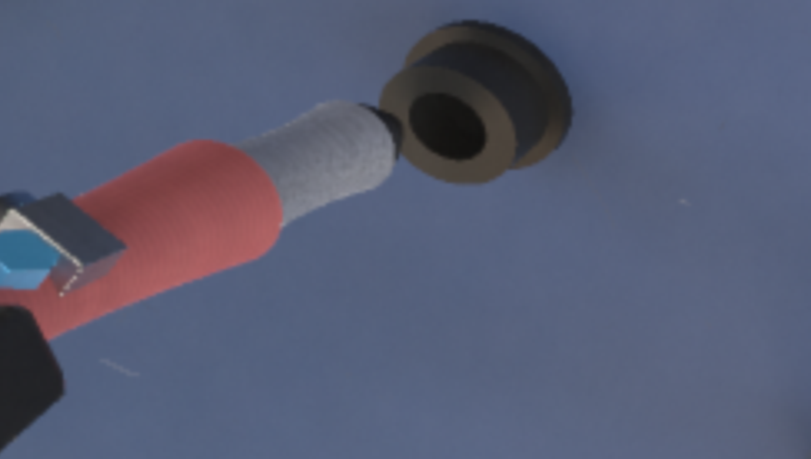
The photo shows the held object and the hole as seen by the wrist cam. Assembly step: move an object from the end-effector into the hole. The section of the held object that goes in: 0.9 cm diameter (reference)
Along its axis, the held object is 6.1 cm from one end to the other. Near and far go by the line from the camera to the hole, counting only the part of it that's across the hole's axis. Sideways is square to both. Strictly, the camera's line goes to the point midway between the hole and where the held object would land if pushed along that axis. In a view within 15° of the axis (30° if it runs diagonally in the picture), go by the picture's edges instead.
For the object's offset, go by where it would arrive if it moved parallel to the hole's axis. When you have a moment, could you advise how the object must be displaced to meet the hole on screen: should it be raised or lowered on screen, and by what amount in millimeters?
Lowered, 3.9 mm
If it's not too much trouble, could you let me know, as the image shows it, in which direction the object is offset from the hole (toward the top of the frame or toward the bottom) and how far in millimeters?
Toward the top of the frame, 3.9 mm
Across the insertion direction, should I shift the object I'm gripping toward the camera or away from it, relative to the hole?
I should shift it toward the camera.
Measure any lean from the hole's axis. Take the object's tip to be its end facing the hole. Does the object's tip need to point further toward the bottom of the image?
No
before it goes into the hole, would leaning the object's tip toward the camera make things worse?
no
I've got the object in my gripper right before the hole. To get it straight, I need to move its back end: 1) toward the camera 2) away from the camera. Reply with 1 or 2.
2
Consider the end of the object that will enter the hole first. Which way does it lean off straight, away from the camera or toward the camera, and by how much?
Away from the camera, 6°
